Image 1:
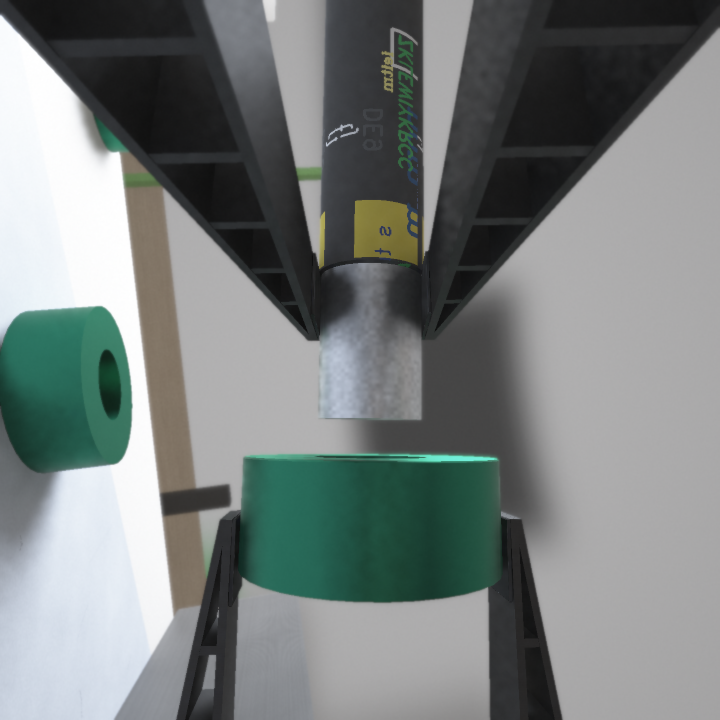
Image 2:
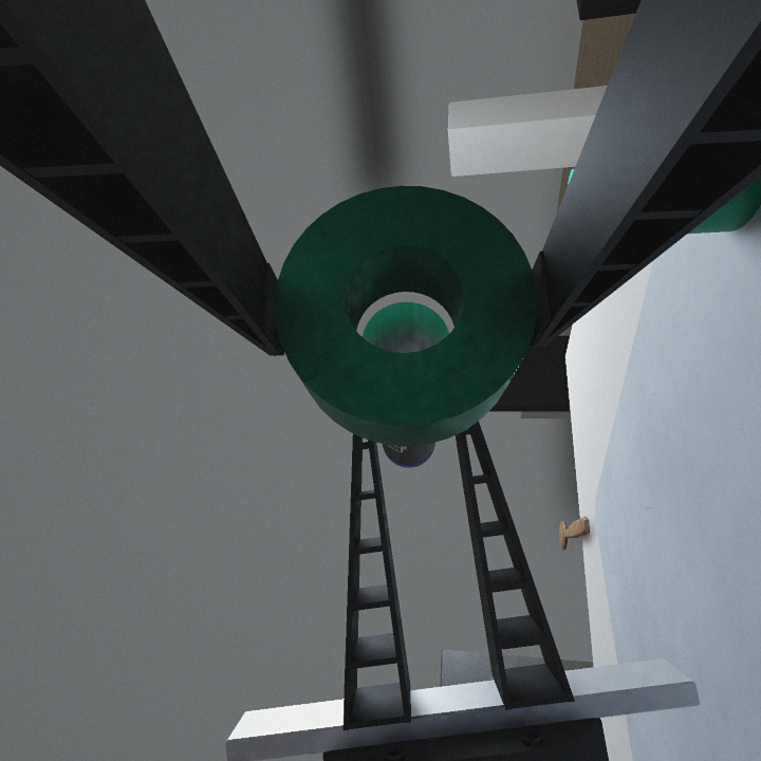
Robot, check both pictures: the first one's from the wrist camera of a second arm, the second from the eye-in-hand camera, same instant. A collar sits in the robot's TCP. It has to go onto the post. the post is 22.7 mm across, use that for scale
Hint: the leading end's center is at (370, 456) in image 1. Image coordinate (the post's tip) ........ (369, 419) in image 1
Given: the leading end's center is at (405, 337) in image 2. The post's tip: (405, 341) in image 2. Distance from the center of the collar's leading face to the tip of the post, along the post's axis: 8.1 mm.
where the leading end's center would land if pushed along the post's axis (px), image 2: (405, 349)
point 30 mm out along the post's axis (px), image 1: (367, 561)
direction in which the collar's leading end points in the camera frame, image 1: [0.01, -0.99, 0.16]
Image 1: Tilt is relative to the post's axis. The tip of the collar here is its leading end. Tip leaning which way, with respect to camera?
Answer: Away from the camera.
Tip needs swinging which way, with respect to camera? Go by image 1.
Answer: Toward the camera.
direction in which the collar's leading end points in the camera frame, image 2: [0.06, 0.29, 0.95]
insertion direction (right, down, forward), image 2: [0.05, 0.32, 0.95]
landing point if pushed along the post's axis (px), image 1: (370, 418)
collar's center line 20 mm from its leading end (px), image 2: (404, 301)
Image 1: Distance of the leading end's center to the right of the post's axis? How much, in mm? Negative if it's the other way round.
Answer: 0.3
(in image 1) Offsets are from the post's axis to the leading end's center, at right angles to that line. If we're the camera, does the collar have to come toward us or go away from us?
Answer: away from us
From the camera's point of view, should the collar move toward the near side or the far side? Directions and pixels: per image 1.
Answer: Toward the far side.
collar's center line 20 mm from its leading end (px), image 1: (369, 554)
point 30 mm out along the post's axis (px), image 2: (404, 284)
